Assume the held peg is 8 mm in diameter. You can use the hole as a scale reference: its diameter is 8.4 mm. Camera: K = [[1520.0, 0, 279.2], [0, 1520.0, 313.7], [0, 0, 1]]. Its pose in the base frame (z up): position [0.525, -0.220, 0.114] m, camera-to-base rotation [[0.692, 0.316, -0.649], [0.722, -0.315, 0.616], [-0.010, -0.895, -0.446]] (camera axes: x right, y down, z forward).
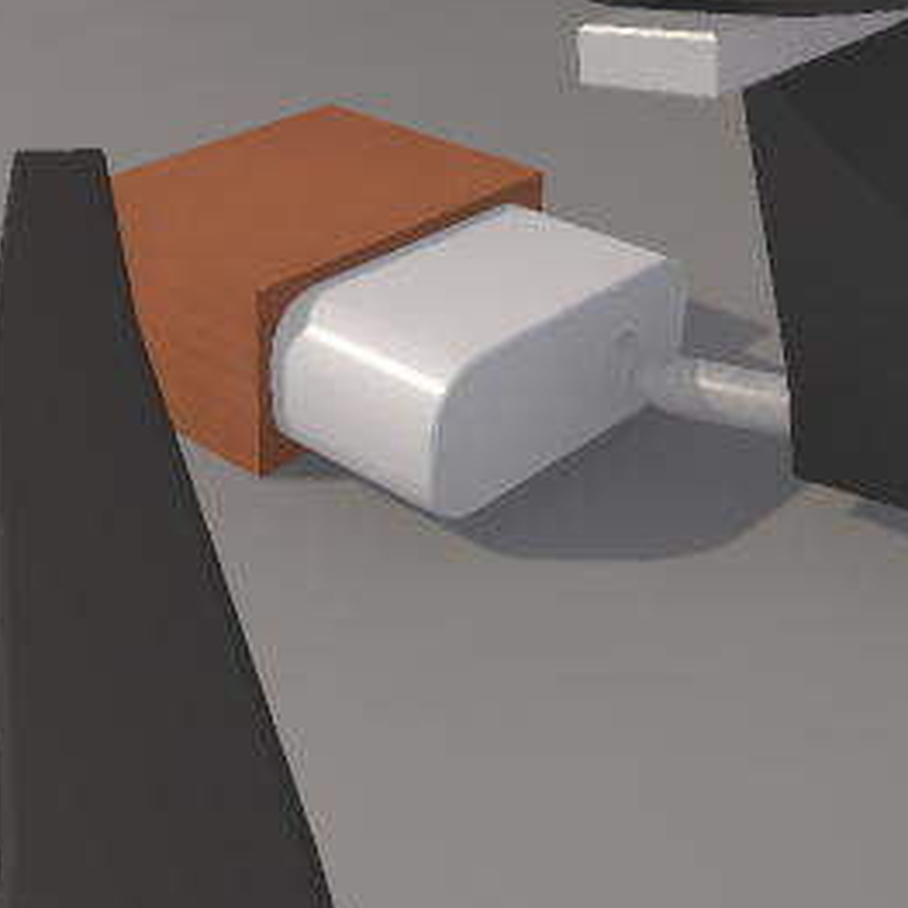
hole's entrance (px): (620,360)
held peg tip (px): (635,376)
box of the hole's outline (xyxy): [602, 331, 637, 388]
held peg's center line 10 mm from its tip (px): (707,390)
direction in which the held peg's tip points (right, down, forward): [-0.90, -0.18, 0.40]
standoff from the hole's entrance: 0.19 cm
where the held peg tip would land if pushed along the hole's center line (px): (624,371)
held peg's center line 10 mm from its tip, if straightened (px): (697,401)
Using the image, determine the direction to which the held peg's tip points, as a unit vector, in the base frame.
[-0.94, -0.35, 0.00]
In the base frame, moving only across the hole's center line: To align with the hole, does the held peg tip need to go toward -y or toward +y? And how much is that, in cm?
0.14 cm -y
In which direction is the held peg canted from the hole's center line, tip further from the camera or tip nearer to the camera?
nearer
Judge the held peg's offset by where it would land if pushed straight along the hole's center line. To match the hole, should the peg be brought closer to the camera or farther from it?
Closer
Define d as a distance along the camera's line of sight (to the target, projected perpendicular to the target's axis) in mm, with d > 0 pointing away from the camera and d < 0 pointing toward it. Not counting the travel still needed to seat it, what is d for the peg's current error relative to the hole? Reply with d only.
2.4
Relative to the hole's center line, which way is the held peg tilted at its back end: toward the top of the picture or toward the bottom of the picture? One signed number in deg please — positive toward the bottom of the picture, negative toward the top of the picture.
-10.7
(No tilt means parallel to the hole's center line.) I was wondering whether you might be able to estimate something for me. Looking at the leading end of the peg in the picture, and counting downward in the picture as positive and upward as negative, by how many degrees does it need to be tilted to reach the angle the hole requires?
-10.7°
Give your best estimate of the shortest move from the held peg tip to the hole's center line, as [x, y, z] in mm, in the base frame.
[0.0, -1.4, 2.3]
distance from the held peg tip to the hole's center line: 0.27 cm
